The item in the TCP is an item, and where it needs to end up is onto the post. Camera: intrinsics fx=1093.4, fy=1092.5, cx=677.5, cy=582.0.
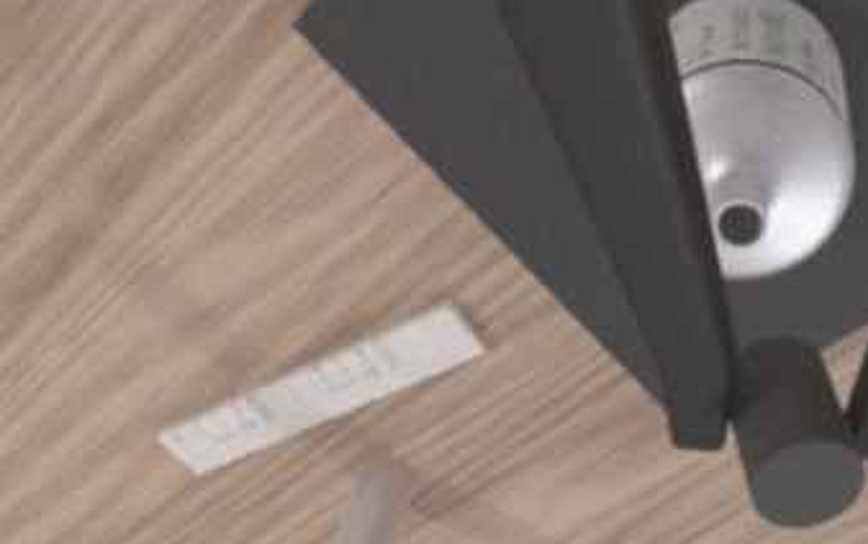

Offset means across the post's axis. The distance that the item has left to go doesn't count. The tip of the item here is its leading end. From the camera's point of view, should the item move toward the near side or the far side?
Toward the far side.

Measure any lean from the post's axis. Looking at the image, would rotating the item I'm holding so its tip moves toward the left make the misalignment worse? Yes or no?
Yes

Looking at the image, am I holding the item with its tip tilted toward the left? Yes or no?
Yes

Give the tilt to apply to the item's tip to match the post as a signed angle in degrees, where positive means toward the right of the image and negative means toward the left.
+10°

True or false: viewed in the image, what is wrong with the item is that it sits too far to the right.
True

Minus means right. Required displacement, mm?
5.9 mm
